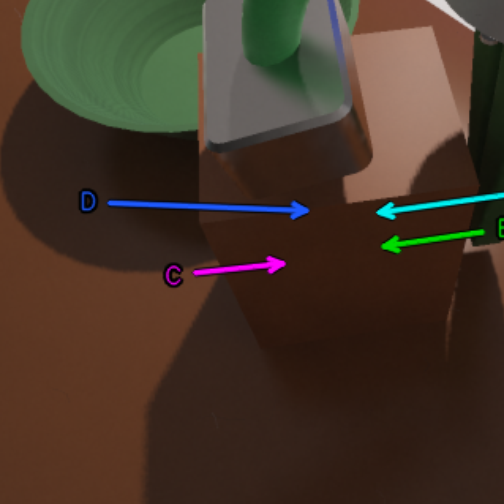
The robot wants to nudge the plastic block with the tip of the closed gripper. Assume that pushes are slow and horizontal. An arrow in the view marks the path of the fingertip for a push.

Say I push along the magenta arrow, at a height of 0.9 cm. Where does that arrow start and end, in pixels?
From (195, 272) to (282, 263)

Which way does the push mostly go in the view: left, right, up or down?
right

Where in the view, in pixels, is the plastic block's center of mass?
(338, 203)

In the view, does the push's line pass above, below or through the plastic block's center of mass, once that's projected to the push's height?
Through it

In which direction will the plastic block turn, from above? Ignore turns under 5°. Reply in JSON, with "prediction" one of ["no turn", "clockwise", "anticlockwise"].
{"prediction": "no turn"}
